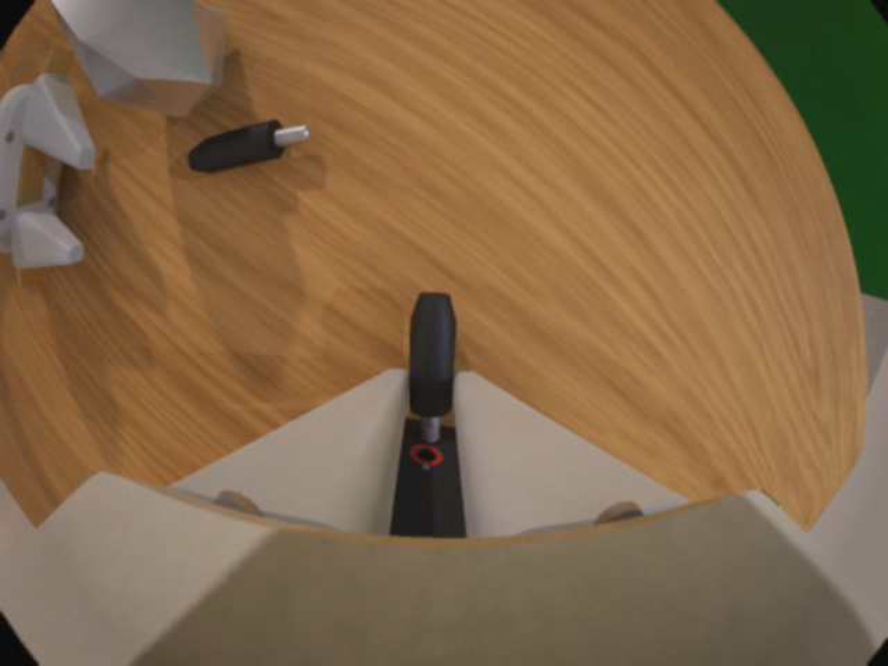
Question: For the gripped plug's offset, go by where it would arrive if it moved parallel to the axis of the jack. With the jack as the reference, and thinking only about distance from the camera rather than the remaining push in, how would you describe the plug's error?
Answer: Further from the camera than the target
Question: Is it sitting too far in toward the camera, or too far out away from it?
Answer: Too far out away from it
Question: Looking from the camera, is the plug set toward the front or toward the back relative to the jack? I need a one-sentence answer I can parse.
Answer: It is set toward the back.
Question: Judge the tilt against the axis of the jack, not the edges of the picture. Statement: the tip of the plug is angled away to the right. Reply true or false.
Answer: true
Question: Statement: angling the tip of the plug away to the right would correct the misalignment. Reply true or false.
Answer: false
